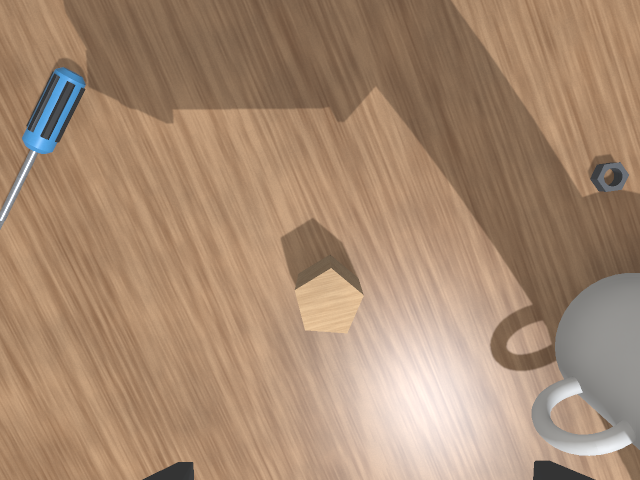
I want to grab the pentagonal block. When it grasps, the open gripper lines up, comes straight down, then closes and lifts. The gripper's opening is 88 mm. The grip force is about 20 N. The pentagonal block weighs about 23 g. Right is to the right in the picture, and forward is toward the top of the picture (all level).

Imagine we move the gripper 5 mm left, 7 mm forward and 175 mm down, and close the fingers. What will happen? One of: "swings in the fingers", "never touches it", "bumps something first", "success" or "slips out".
success

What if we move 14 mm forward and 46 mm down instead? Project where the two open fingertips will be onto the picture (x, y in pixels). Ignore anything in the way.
(226, 353) and (480, 352)

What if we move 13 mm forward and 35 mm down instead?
(219, 371) and (491, 370)

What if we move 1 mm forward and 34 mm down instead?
(220, 404) and (489, 403)

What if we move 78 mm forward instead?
(181, 170) and (554, 167)
